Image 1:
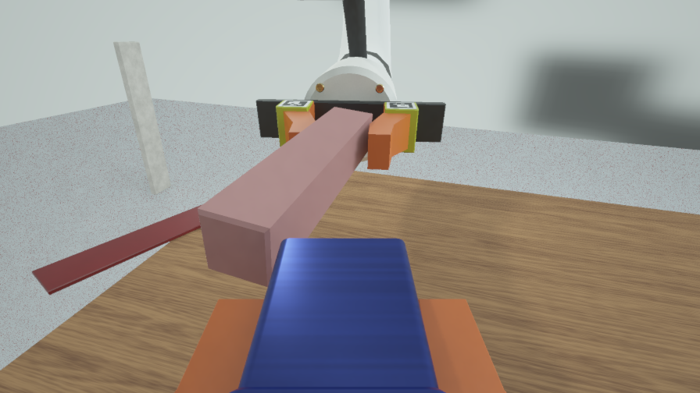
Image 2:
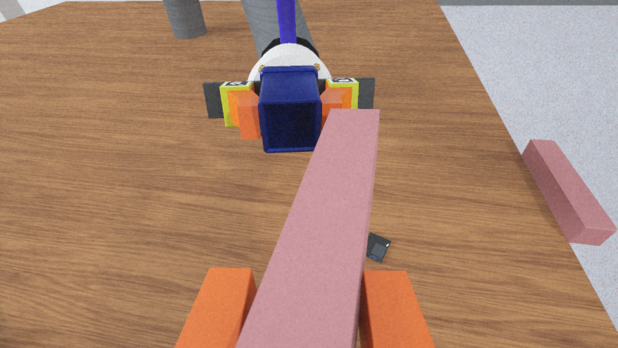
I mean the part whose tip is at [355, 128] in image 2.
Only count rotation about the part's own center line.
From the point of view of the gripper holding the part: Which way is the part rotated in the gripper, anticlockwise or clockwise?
anticlockwise
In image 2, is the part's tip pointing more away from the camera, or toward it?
away
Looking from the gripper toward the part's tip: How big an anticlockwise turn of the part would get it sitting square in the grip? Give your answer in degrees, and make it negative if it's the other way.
-5
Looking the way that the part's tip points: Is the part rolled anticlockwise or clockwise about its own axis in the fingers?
anticlockwise
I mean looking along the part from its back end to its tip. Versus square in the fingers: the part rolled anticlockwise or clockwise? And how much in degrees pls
5° anticlockwise
